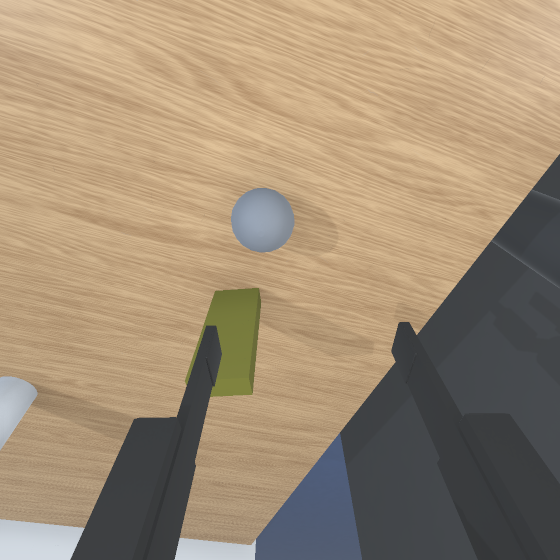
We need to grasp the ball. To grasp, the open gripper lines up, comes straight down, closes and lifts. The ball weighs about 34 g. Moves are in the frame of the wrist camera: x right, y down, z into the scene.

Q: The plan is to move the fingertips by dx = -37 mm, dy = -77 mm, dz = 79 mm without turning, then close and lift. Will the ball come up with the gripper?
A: Yes

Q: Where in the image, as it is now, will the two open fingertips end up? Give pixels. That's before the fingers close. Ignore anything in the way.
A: (193, 218) and (305, 215)

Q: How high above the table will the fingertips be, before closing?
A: 20 mm

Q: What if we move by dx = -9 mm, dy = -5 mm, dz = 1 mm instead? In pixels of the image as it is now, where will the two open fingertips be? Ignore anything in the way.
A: (201, 329) and (375, 325)

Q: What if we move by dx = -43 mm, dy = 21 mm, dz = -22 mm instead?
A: (105, 402) and (312, 399)

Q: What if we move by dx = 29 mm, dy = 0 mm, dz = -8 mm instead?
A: (278, 343) and (464, 340)
